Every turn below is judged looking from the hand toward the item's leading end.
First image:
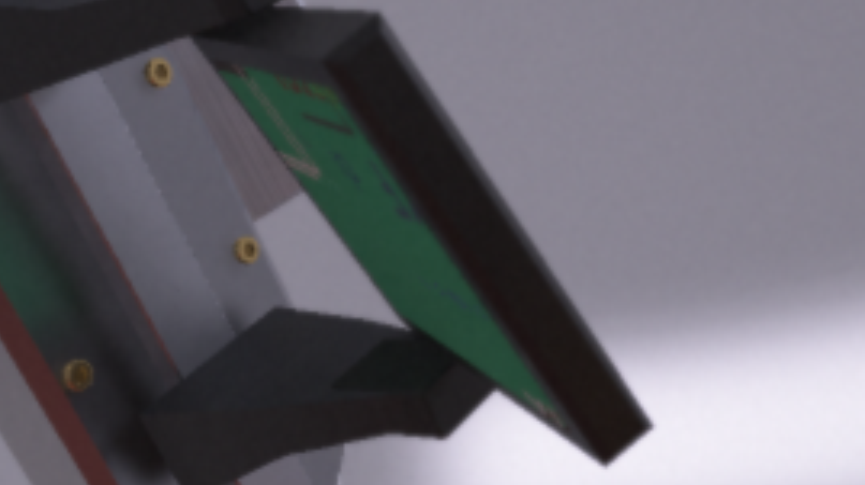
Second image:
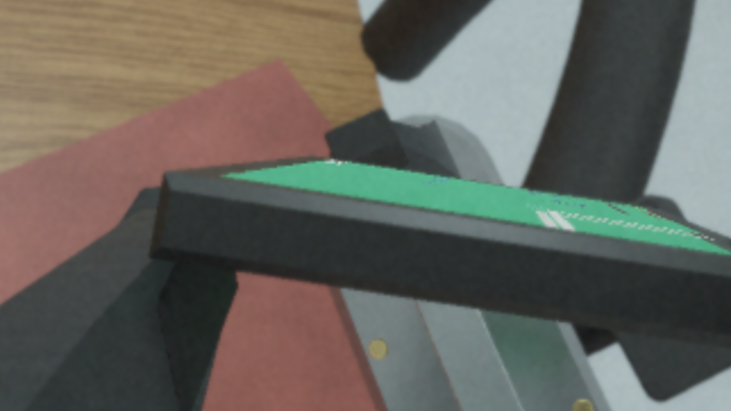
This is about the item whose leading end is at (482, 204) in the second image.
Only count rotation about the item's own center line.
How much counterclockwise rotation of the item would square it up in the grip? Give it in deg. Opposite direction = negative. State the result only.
11.5
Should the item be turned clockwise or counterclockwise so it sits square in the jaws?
counterclockwise
